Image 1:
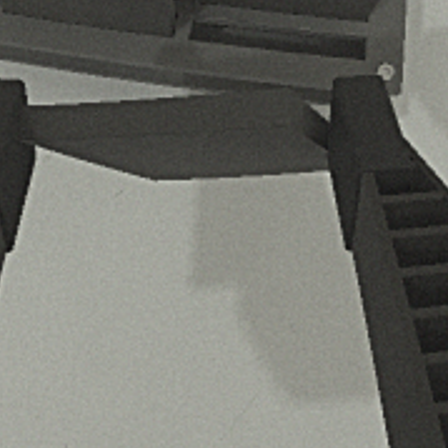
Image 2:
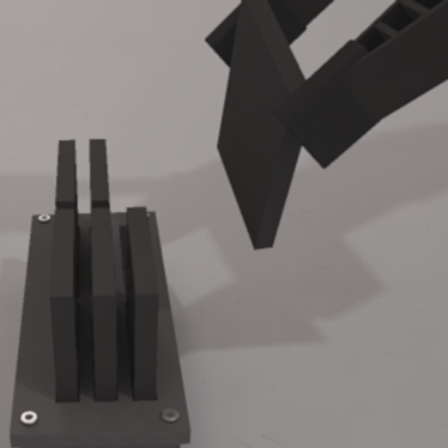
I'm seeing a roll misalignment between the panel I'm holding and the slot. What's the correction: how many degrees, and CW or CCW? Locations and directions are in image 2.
8.4° CW
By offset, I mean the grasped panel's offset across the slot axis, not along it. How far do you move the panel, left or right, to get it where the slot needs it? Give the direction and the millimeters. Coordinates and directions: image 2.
39.9 mm left
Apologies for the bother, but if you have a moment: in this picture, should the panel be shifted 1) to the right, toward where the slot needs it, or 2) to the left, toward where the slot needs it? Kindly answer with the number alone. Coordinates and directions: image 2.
2
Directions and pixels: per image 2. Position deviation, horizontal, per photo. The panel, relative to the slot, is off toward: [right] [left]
Right
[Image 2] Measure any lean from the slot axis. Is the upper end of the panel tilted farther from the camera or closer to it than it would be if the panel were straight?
closer
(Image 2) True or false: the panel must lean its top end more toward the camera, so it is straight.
False
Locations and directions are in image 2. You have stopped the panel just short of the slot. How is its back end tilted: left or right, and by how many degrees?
Right, 3.2°
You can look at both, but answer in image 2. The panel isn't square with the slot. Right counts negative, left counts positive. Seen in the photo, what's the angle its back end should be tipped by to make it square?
3.2°
